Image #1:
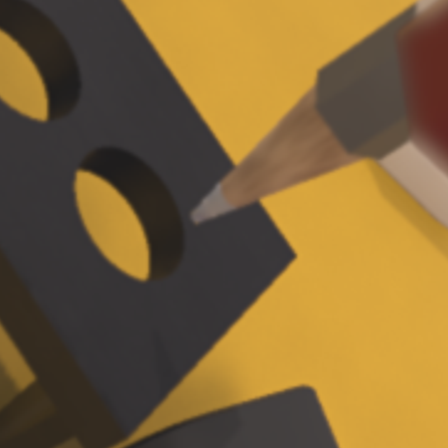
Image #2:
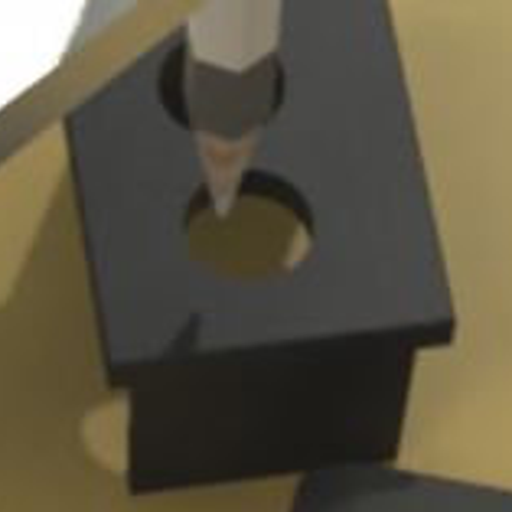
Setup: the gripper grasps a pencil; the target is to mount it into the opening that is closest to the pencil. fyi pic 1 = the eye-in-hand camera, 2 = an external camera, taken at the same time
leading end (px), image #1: x=195, y=217
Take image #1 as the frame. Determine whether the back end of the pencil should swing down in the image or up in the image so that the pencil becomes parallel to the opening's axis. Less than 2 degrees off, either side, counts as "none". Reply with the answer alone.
none
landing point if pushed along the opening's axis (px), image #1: x=132, y=257
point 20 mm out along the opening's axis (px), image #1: x=267, y=123
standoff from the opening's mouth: 9.3 mm
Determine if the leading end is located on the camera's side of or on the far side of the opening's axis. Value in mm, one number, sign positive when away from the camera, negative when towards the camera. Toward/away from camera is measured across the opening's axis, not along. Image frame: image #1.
-3.9
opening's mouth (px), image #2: x=248, y=225
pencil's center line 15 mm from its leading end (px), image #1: x=302, y=146
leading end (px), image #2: x=221, y=212
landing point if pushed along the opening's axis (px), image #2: x=218, y=256
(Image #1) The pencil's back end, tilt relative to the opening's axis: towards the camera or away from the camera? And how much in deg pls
1 degree towards
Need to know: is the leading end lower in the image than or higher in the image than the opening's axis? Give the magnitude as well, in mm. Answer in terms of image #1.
4.0 mm lower
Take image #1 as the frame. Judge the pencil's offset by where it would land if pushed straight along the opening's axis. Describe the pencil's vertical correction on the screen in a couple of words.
Move it up
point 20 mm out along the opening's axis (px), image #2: x=256, y=128
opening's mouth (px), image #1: x=131, y=212
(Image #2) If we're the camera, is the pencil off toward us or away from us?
toward us
